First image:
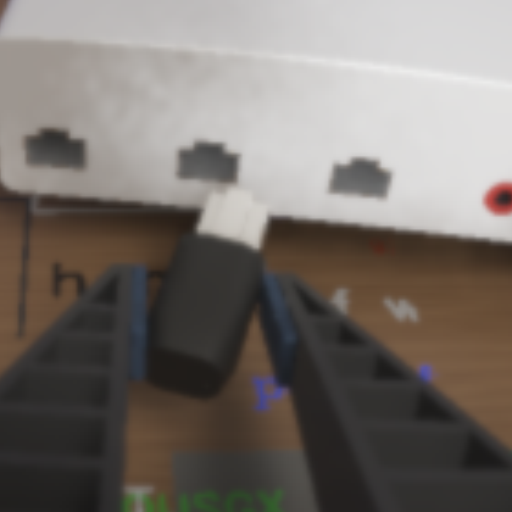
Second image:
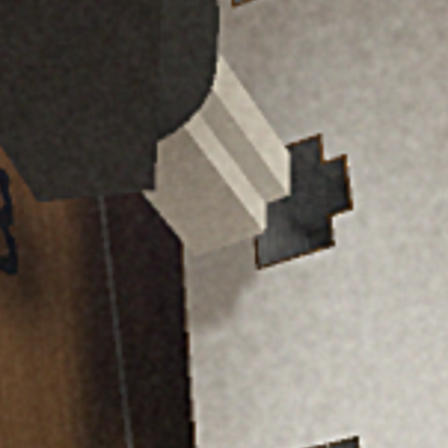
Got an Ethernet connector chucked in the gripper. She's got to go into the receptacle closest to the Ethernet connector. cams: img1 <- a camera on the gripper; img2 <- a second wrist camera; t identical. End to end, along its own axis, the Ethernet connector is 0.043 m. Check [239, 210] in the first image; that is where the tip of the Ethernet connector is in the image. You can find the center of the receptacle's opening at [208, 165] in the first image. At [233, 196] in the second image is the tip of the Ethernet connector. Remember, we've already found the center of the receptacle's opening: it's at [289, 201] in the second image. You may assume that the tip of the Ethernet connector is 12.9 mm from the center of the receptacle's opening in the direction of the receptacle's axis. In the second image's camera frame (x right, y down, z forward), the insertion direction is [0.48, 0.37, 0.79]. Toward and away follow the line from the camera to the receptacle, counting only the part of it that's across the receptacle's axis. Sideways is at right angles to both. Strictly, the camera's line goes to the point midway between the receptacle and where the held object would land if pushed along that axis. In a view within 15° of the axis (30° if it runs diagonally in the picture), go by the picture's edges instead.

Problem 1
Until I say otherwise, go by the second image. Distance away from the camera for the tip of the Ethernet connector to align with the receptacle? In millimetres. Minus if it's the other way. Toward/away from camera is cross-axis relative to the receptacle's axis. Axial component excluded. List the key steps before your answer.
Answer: The second image: leading end at [233, 196], receptacle at [289, 201]
The first image: leading end at [239, 210], receptacle at [208, 165]
Let g be the gap along the axis, d the offset away from the second image's camera, and s the offset to the right in the second image
s ≈ -3.6 mm
In the second image it looks 3.4 mm out along the axis: 0.62 g + 0.78 d + 0.02 s = 3.4
In the first image it looks 6.8 mm across the axis (right is positive): -0.89 d - 0.45 s = 6.8
Solving: g = 12.9 mm, d = -5.8 mm
Final answer: 5.8

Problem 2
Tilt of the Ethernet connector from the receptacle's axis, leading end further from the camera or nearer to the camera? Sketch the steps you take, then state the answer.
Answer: If it were straight, the Ethernet connector would be seen about 40° from end-on
It's seen about 52° from end-on
Its tail end leans 52 - 40 = 12° further from the camera, so its leading end points nearer to the camera
Final answer: nearer
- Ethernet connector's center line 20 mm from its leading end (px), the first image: [214, 280]
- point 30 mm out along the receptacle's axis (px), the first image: [200, 263]
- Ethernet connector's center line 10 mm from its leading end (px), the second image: [175, 120]
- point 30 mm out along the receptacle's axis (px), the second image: [142, 18]
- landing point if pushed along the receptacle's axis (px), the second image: [290, 263]
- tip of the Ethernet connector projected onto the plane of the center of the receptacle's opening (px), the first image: [240, 170]

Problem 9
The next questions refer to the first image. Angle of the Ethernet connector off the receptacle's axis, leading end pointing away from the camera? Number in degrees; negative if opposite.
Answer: -3

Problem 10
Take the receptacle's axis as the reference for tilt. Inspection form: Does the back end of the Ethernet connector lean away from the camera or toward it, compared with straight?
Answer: The back end leans 3° away from the camera.
